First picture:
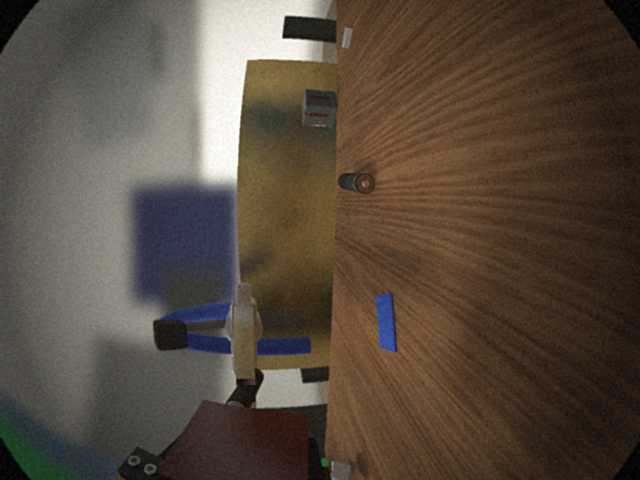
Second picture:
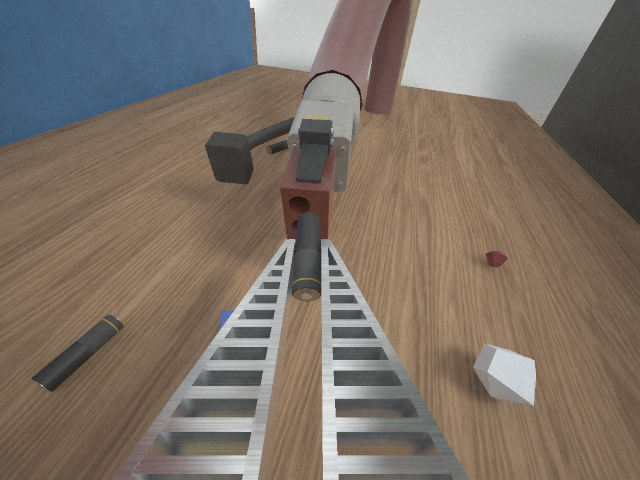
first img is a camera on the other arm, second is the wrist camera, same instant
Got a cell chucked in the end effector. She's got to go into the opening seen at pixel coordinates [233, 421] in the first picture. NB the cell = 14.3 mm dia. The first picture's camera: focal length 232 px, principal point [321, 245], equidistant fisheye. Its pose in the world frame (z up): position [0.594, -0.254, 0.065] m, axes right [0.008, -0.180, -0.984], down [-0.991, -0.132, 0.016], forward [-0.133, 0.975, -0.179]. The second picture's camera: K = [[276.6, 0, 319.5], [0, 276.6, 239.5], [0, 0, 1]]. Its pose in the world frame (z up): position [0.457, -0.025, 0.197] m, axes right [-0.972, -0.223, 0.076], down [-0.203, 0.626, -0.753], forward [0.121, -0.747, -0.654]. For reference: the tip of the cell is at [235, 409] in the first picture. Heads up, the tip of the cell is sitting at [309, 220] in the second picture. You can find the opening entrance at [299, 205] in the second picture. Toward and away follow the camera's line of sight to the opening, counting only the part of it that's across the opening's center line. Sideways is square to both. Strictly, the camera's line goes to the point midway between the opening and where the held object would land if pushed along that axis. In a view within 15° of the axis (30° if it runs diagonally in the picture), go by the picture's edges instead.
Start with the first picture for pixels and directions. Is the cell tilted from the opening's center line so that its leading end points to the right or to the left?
left
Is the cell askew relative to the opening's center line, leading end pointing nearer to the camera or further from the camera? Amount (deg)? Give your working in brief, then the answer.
Leading end at [235, 409]
50 mm back along its center line: [255, 375]
If it were straight, that would be at [253, 368]
The difference has a component of 5.1 px further from the camera
At about 1.0 px/mm, that's 5.1 / 1.0 = 5.1 mm
Its tail end leans asin(5.1 / 50) = 6° that way, so its leading end points nearer to the camera
=> nearer, 6°
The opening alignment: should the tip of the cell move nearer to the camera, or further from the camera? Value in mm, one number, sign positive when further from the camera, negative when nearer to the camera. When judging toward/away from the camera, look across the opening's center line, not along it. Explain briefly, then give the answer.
The first picture: leading end at [235, 409], opening at [233, 421]
The second picture: leading end at [309, 220], opening at [299, 205]
Let g be the gap along the axis, d the offset away from the first picture's camera, and s the offset to the right in the first picture
s ≈ -1.5 mm
In the first picture it looks 7.4 mm out along the axis: 0.75 g - 0.66 d = 7.4
In the second picture it looks 7.9 mm across the axis (right is positive): 0.81 d + 0.58 s = 7.9
Solving: g = 19.4 mm, d = 10.8 mm
=> -10.8
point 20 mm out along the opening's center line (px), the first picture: [243, 398]
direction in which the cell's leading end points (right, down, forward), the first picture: [0.02, -0.10, -0.99]
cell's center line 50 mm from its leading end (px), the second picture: [306, 295]
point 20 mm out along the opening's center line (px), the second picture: [294, 226]
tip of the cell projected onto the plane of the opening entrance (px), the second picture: [313, 200]
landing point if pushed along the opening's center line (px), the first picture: [226, 431]
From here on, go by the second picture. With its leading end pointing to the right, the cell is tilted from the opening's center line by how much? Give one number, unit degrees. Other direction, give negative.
-7
